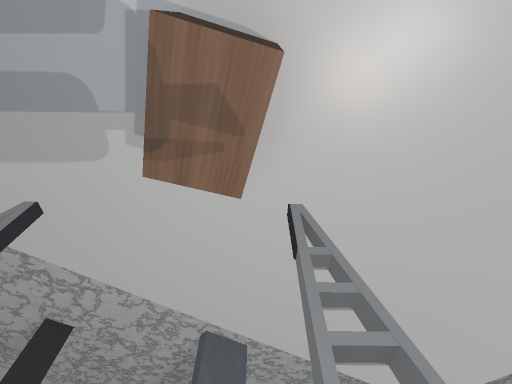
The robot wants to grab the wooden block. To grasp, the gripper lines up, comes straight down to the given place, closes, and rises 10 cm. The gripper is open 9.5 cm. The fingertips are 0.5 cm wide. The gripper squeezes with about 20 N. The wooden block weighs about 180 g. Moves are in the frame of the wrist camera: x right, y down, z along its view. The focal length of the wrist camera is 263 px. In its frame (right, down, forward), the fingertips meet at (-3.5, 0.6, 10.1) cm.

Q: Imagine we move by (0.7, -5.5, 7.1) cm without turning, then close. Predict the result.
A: It's held firmly, and lifts cleanly.
